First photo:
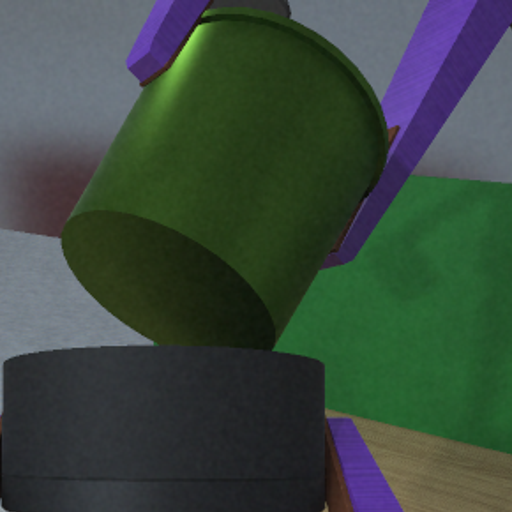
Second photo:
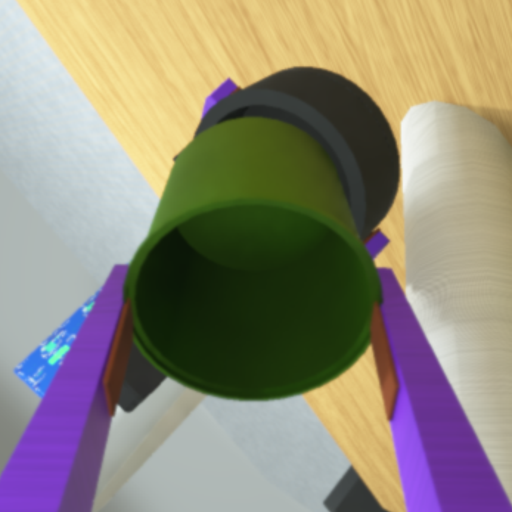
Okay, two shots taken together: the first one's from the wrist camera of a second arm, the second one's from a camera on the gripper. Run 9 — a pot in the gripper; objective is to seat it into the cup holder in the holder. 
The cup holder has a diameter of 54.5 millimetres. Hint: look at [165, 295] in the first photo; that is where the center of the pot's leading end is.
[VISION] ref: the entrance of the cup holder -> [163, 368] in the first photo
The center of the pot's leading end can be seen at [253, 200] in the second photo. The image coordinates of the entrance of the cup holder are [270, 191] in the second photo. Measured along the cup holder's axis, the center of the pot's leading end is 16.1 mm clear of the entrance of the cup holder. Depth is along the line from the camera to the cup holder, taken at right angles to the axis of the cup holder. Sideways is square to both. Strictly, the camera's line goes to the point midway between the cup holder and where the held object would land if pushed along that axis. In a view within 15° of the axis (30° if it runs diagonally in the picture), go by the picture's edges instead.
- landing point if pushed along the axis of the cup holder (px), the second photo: [281, 180]
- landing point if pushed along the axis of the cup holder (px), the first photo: [165, 371]
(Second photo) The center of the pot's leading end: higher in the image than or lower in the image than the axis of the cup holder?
higher
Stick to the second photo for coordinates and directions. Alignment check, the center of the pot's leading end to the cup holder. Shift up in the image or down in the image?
down
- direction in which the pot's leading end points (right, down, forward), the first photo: [-0.46, 0.84, -0.30]
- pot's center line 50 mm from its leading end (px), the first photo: [264, 125]
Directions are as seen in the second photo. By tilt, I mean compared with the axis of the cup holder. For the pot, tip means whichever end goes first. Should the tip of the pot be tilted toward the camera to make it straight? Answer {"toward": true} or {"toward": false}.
{"toward": true}
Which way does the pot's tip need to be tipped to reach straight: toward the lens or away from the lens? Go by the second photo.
Toward the lens, by 22°.
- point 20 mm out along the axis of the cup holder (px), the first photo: [164, 270]
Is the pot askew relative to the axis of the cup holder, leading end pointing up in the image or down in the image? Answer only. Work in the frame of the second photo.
up
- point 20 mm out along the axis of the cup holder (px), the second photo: [236, 217]
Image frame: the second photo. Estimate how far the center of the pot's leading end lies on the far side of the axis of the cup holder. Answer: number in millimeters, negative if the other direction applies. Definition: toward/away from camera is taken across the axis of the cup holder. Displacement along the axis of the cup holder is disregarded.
-5.8
